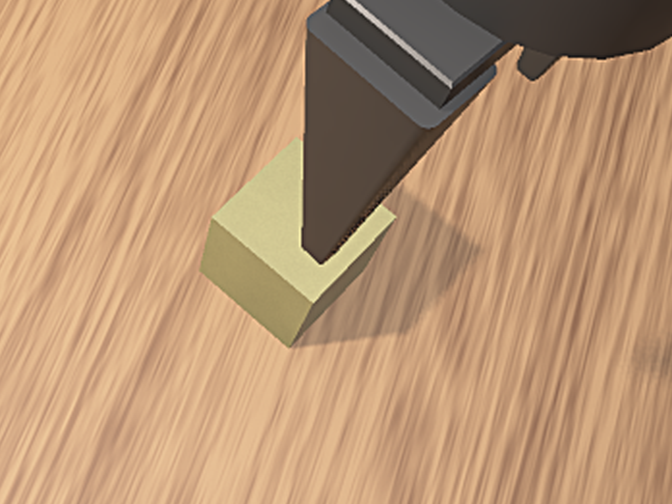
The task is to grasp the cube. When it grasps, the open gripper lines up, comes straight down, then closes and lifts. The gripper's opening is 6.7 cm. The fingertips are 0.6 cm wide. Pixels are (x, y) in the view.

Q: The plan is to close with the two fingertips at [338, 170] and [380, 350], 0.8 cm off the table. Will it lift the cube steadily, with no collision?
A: No
